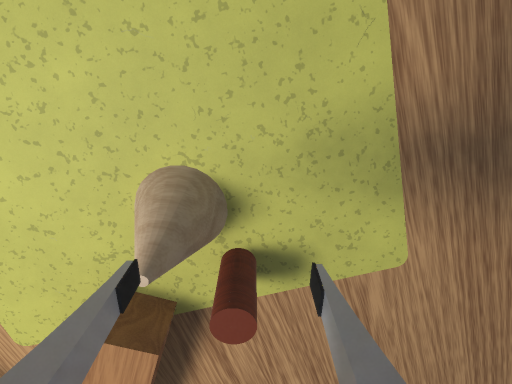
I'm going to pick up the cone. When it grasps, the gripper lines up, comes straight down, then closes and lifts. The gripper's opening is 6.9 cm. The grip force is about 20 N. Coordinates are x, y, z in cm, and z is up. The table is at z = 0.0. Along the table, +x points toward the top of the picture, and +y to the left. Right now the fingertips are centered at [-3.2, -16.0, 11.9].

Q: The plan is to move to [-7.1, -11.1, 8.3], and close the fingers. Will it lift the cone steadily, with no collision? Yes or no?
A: No
